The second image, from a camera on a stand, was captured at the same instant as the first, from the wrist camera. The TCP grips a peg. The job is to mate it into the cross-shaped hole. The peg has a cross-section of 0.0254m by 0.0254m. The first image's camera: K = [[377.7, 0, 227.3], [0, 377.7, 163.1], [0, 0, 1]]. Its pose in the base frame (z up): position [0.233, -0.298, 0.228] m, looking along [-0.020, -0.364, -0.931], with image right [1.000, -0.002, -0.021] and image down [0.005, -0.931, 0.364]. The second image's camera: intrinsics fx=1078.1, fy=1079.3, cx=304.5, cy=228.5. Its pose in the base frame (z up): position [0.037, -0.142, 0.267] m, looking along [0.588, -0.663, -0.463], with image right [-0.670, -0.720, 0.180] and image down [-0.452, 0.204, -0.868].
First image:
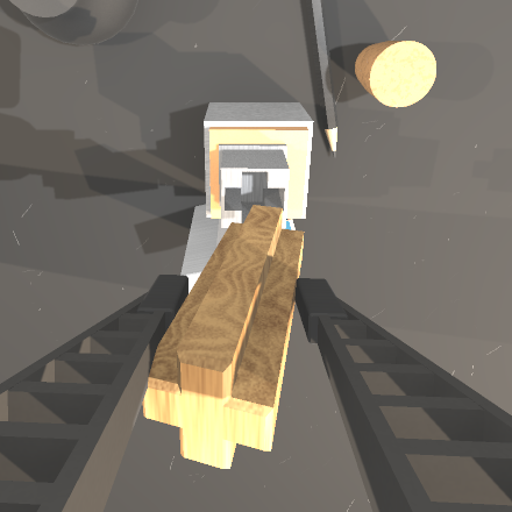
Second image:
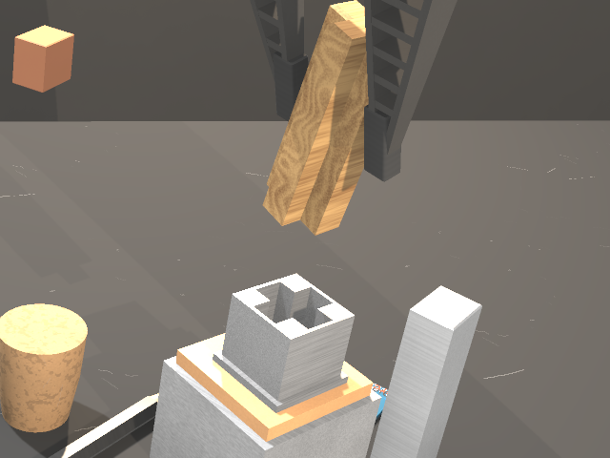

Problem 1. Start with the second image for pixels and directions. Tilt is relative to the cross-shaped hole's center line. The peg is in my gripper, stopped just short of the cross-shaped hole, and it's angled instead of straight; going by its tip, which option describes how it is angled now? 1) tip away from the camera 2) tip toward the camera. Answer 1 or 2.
1

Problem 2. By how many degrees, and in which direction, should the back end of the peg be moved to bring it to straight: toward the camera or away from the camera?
13°, away from the camera

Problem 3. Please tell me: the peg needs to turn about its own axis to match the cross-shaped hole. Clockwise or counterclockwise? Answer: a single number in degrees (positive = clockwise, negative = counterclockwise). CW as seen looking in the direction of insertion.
0

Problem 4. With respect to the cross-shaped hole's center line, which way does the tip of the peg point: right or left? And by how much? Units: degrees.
Left, 8°

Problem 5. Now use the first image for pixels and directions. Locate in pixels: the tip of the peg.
[266, 238]

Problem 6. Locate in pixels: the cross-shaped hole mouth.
[254, 199]

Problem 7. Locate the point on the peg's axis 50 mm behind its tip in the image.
[230, 339]

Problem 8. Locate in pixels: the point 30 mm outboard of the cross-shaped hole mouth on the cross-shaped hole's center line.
[257, 235]

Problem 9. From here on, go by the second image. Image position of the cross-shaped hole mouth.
[293, 304]

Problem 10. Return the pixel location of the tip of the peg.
[301, 208]

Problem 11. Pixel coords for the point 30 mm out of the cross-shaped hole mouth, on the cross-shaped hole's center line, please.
[310, 227]

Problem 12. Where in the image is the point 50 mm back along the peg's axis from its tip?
[349, 82]

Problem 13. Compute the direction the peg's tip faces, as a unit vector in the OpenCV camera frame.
[-0.29, 0.71, 0.64]

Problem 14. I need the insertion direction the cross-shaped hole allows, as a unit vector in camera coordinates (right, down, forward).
[-0.18, 0.87, 0.46]

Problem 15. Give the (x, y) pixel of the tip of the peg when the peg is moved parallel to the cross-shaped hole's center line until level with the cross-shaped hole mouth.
[281, 302]

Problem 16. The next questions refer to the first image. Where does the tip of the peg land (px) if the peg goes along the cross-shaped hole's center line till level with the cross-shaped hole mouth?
[260, 193]
